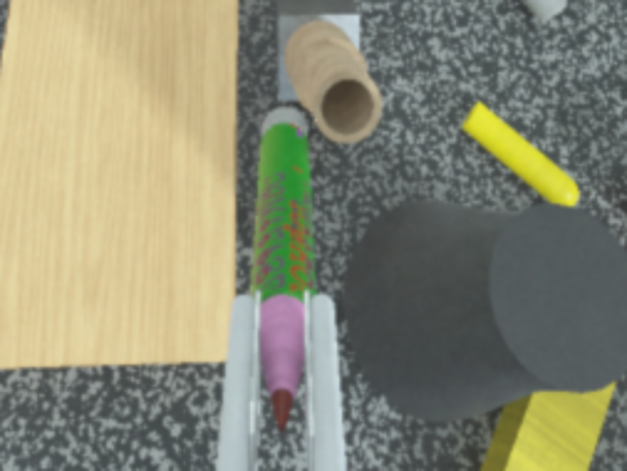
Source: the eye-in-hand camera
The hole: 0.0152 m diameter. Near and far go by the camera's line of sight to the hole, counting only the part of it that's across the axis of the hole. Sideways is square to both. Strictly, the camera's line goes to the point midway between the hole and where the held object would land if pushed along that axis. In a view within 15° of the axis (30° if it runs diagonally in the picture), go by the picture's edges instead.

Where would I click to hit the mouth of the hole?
(347, 106)
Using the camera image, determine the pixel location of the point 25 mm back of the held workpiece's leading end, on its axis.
(284, 172)
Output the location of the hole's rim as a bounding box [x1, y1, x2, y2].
[321, 79, 373, 134]
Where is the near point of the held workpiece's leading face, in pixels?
(276, 111)
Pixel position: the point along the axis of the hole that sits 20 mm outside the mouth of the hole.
(362, 132)
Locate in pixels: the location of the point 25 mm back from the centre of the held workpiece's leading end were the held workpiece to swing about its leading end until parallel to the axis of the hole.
(298, 167)
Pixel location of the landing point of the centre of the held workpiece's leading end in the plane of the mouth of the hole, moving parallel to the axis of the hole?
(278, 110)
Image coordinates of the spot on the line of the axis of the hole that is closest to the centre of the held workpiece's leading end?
(357, 124)
